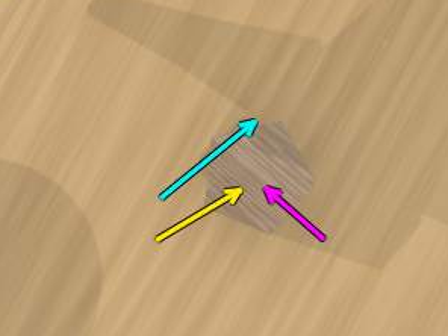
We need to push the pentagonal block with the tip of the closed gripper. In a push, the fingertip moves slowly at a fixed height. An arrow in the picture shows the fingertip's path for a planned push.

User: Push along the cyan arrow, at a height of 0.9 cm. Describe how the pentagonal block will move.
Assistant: It slides, and turns clockwise by about 35° (seen from above).
